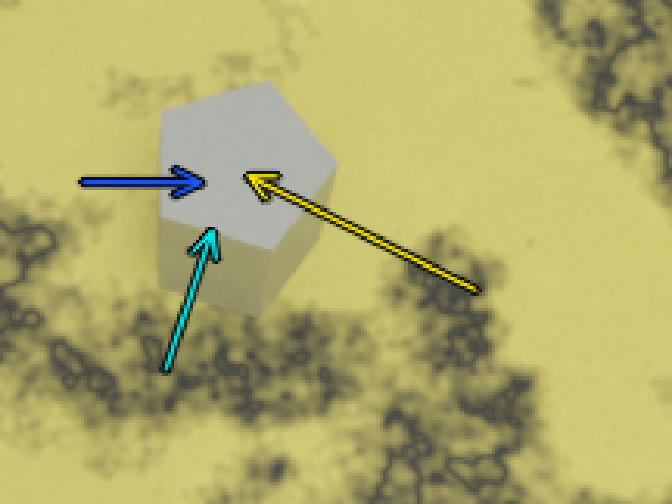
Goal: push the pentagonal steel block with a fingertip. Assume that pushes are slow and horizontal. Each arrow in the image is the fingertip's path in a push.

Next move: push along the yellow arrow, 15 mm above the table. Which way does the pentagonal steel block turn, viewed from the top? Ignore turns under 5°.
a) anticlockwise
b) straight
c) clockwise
a
